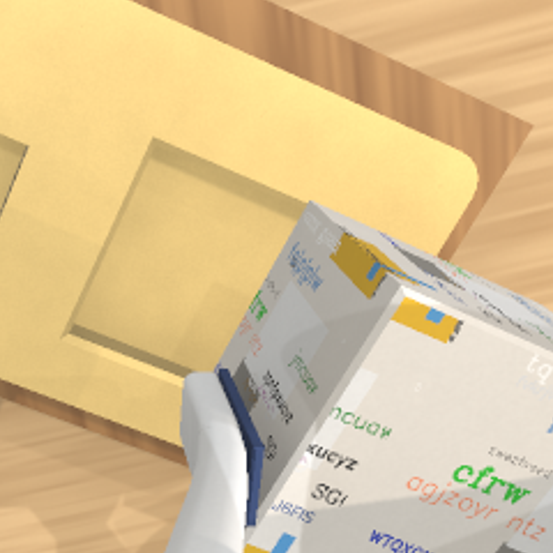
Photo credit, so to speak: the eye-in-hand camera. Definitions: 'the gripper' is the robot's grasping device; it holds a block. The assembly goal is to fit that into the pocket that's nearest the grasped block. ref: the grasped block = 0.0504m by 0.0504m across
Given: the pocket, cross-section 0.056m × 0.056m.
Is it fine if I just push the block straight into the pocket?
Not yet. Shift the block 17.4 mm to the left and 6.9 mm toward the bottom of the picture. Then push it straight in.
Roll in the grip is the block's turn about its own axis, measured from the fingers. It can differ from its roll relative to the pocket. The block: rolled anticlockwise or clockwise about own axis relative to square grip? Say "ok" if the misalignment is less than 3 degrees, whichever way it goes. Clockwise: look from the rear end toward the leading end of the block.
clockwise
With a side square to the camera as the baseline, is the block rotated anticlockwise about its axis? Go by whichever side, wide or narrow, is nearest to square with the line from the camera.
yes
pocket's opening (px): x=205, y=284
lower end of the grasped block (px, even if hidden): x=354, y=364
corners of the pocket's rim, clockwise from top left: x=156, y=147, x=348, y=229, x=248, y=405, x=69, y=336
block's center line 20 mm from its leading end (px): x=389, y=412
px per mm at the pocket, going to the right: 3.7
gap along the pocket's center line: 68.8 mm
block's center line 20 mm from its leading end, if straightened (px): x=390, y=410
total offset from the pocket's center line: 18.7 mm
